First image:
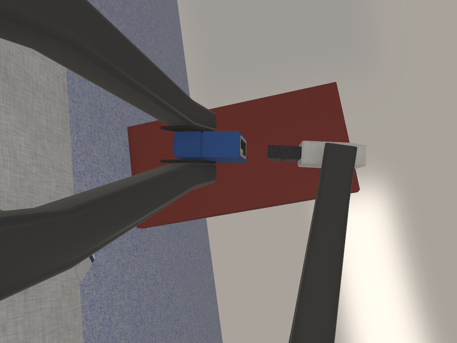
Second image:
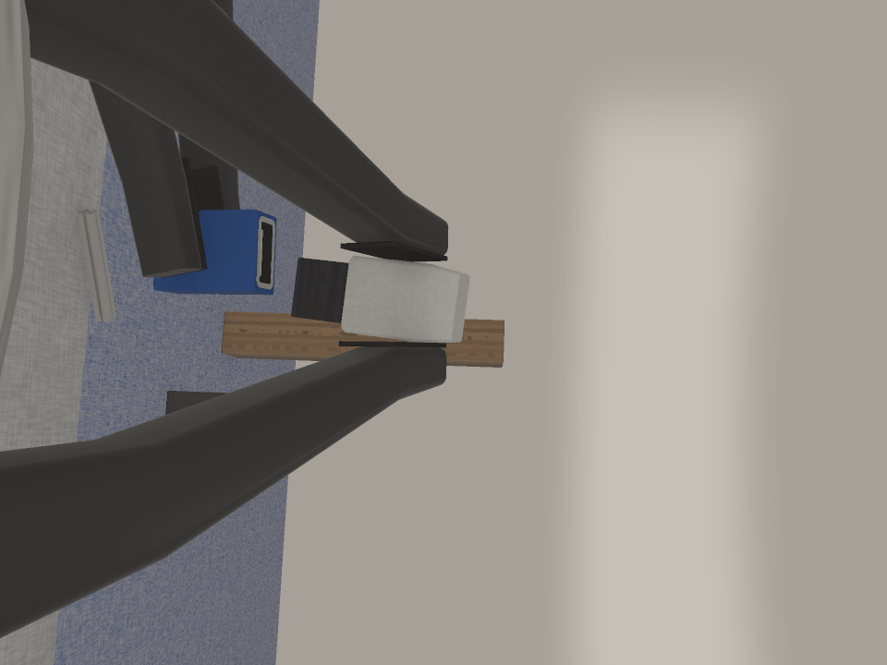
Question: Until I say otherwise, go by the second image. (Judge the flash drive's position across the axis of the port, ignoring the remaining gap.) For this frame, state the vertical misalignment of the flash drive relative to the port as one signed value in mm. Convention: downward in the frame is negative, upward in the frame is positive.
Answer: -7.0 mm
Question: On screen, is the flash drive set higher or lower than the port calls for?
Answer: lower
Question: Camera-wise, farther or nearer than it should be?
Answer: Nearer
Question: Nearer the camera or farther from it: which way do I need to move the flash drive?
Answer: Farther from it.
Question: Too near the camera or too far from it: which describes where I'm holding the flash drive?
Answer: Too near the camera.
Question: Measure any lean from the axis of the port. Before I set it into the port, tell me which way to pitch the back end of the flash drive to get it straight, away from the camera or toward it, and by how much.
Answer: Away from the camera by 2°
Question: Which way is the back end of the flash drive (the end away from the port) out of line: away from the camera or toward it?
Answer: Toward it
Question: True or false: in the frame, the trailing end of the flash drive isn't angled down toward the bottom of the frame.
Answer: False
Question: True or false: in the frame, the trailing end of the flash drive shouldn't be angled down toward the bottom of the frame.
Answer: True
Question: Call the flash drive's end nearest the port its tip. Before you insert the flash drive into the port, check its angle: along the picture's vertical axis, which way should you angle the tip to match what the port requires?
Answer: Down
